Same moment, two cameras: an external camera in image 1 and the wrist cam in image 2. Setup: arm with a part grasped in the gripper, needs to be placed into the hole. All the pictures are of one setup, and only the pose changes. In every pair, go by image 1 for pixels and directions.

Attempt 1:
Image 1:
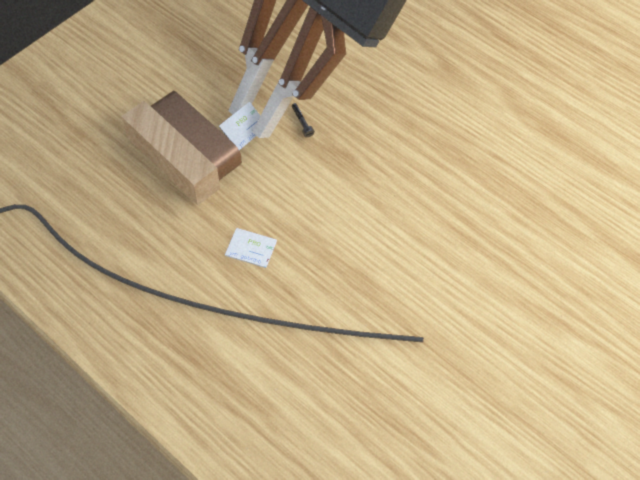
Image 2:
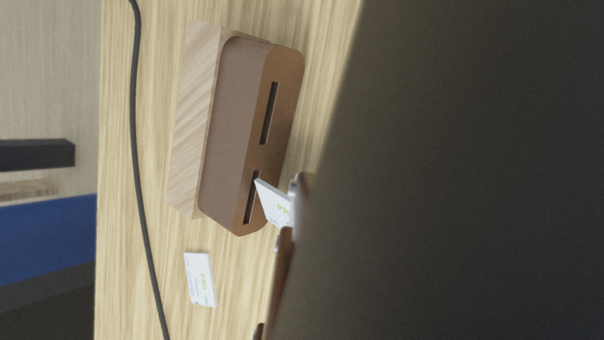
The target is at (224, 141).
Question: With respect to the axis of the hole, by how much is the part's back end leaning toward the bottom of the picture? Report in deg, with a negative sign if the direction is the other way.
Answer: -3

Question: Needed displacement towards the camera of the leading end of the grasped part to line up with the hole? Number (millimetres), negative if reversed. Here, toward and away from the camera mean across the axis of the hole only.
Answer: 2.0

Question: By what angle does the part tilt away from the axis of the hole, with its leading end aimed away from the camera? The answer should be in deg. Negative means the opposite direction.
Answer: 4

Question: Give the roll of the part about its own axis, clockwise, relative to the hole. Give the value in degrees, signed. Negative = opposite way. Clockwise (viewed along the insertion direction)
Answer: -32

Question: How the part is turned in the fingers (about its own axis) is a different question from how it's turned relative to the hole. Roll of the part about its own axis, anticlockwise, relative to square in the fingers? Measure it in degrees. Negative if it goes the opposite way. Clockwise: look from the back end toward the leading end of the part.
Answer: 32
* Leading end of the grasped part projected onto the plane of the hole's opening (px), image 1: (224, 141)
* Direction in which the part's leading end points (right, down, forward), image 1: [-0.72, 0.64, -0.28]

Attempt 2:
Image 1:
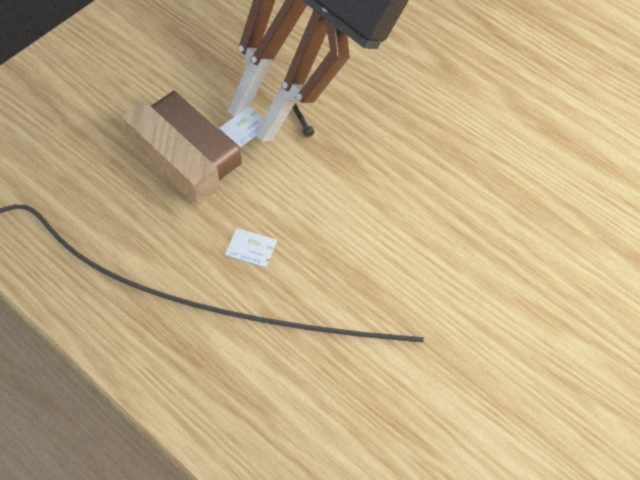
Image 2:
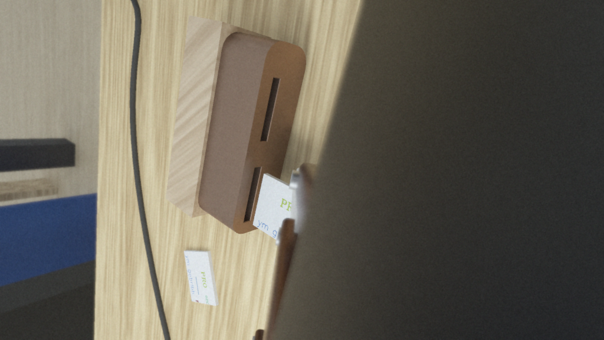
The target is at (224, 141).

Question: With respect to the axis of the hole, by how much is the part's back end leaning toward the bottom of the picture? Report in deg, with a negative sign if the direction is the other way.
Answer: 0

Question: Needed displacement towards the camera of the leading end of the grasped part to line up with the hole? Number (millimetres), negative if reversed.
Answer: 0.0

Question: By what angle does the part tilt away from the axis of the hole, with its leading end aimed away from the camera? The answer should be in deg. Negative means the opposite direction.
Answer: 0

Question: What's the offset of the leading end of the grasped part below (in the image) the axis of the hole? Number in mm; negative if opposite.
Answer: 0.0

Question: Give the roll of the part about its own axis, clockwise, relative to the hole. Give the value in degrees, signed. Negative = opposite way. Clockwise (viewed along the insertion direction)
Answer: 0

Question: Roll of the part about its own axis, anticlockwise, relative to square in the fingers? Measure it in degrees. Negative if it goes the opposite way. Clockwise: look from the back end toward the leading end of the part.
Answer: 0
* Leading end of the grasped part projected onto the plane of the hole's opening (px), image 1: (224, 141)
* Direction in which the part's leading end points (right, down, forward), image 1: [-0.72, 0.60, -0.36]

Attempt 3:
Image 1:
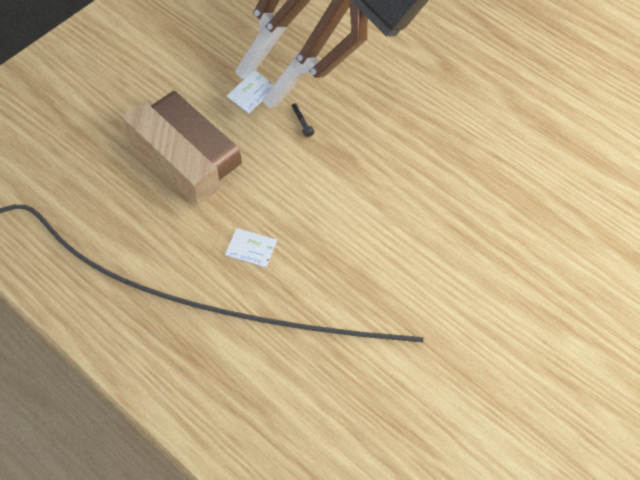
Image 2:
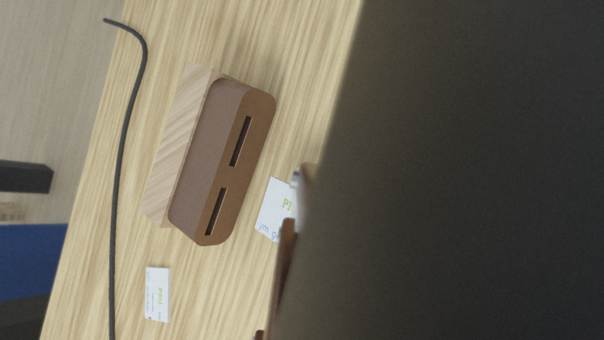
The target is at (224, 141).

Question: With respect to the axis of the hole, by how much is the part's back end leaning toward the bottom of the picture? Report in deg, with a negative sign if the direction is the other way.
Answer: -7

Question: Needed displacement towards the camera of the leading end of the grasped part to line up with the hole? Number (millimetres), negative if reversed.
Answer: 6.9

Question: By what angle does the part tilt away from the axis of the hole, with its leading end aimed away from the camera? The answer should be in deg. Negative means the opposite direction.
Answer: 6

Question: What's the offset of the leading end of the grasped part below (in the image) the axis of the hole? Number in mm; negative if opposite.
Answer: -16.9

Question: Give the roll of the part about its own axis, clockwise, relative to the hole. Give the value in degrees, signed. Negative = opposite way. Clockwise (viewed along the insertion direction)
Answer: 0

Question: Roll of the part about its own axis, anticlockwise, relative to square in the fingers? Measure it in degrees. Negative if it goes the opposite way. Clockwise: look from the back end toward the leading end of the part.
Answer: -11
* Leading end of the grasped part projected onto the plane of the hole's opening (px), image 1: (209, 125)
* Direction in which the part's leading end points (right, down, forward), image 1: [-0.67, 0.70, -0.24]

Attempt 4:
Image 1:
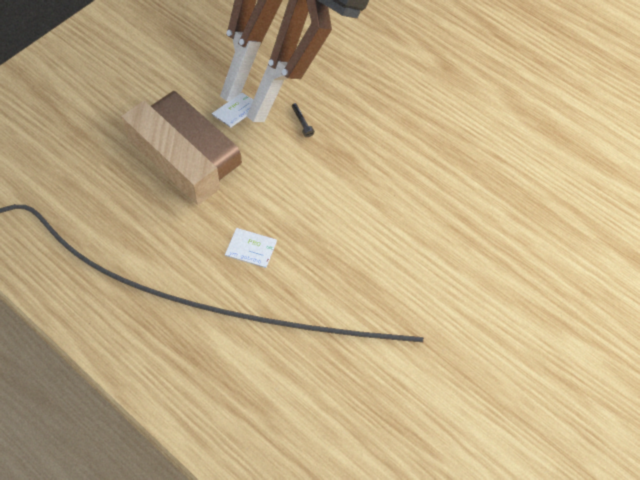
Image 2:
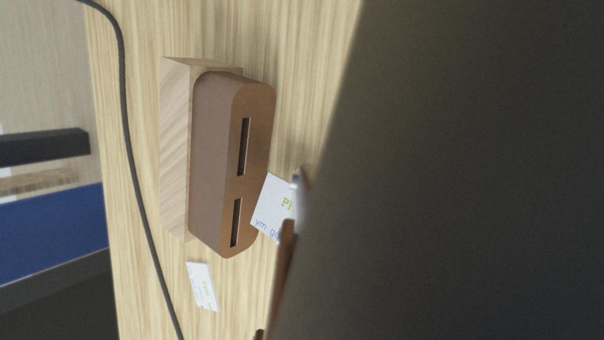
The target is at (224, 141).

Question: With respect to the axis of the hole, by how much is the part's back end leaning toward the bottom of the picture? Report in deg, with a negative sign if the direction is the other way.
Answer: 0

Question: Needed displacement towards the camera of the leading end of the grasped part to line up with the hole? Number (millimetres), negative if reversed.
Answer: 11.0

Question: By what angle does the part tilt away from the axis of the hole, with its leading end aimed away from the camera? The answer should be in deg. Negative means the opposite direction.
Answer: 1

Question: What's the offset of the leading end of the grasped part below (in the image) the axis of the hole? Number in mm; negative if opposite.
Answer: -14.6

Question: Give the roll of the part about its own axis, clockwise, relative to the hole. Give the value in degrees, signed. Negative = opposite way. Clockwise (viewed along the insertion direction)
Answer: 16

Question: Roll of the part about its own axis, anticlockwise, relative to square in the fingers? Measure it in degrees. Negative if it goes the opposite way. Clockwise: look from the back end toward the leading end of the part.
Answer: -9
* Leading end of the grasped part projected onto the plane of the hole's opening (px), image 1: (209, 128)
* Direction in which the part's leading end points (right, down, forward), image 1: [-0.73, 0.59, -0.34]

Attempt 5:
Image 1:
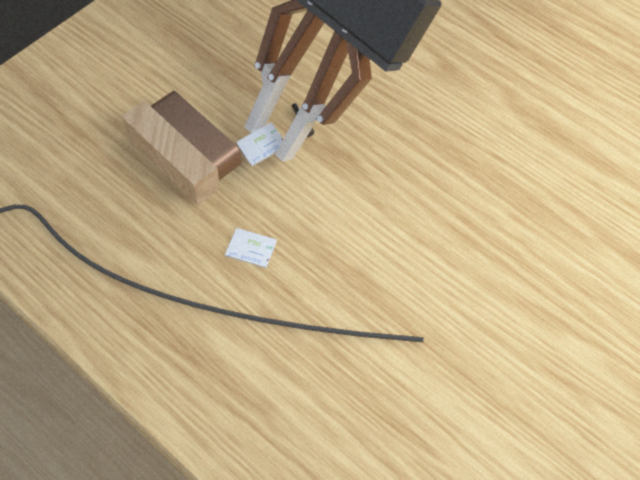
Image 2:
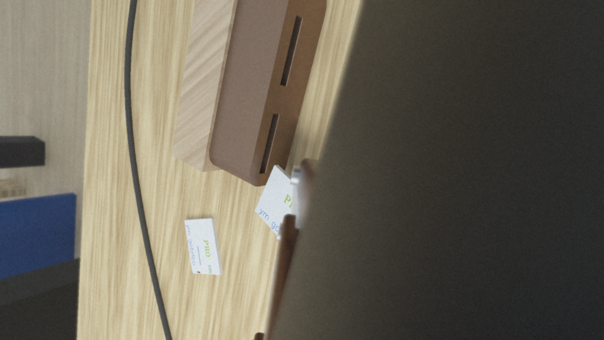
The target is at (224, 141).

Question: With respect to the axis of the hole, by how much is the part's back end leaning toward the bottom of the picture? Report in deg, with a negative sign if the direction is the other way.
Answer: 7

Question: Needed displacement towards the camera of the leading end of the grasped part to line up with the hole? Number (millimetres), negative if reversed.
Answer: -8.7

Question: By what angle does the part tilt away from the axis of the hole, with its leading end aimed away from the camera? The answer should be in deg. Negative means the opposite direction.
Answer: 14

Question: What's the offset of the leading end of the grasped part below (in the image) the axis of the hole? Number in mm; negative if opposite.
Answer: 16.6

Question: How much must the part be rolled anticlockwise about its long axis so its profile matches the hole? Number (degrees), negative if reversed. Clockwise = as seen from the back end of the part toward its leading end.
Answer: -2

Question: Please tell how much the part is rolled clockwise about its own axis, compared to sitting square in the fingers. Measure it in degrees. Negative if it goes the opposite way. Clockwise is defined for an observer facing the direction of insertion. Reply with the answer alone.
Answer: 1
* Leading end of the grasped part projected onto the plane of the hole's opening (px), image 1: (241, 156)
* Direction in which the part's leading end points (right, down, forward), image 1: [-0.85, 0.51, -0.15]

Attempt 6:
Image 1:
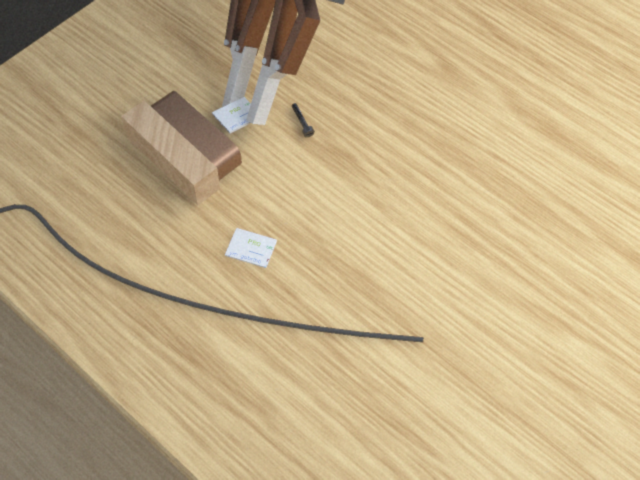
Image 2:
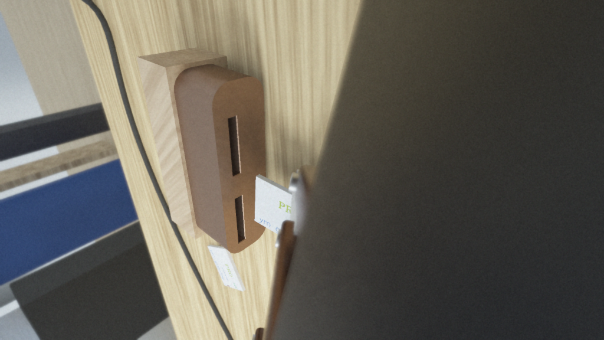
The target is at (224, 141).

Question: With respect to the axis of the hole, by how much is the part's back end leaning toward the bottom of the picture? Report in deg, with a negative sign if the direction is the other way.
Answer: 8

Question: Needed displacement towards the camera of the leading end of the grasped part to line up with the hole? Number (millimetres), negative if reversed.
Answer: 10.2

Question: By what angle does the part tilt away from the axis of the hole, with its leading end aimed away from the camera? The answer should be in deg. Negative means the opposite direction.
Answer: -4

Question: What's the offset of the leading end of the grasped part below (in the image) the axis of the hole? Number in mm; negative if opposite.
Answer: -13.2

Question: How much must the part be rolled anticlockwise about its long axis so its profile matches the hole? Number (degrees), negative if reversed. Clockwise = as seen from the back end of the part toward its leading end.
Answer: -1

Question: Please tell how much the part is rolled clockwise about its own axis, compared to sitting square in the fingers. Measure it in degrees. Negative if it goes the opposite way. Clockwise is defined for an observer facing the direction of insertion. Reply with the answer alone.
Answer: -19
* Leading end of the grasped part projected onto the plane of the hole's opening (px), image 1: (211, 129)
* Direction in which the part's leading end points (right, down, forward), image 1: [-0.77, 0.47, -0.44]
